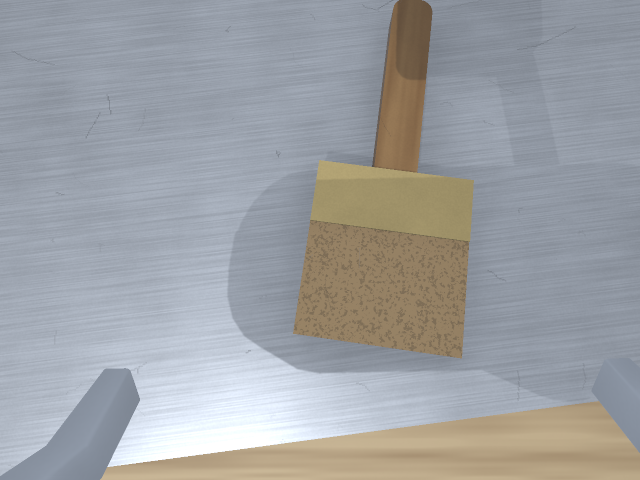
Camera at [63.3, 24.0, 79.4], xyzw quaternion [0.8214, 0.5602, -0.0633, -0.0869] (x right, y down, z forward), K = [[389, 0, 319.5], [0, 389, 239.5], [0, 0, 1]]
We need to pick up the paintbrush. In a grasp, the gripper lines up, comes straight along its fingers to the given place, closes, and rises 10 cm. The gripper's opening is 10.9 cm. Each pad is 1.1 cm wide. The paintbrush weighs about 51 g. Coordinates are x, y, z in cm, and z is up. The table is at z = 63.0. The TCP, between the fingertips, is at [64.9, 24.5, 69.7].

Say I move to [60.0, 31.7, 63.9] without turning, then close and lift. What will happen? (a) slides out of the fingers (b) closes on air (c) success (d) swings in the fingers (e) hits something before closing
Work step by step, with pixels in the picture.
Open fingertips: [334, 183] and [593, 178]
Their height above the table: 0.9 cm
Way in: a finger hits the paintbrush at [322, 204].
Answer: e
